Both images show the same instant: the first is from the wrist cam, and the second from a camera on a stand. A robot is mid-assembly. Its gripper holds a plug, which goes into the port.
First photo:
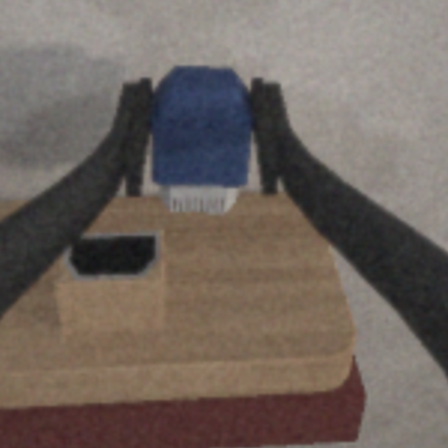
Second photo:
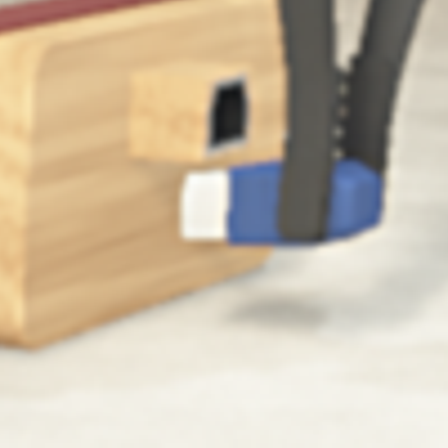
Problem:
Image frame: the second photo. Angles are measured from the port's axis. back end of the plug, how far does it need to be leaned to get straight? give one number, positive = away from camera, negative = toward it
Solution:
+2°
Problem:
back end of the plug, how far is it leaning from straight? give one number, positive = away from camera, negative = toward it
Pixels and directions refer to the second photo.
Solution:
-2°
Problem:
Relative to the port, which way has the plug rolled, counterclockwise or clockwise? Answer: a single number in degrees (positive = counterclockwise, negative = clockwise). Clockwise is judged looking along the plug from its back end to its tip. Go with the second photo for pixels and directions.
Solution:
-3
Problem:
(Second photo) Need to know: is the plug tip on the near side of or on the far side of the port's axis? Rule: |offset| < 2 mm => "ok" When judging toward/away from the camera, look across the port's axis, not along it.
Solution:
Near side
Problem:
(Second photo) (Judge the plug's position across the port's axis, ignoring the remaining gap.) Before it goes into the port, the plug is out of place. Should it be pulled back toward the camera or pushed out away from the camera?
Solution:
Pushed out
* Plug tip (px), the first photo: [198, 196]
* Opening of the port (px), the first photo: [112, 255]
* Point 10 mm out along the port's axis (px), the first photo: [108, 214]
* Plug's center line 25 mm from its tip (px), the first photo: [202, 95]
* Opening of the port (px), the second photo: [228, 113]
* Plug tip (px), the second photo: [203, 201]
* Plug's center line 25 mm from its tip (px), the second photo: [345, 204]
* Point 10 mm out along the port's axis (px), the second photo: [284, 118]
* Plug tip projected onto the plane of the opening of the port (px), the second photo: [182, 200]
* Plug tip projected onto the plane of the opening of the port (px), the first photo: [198, 210]
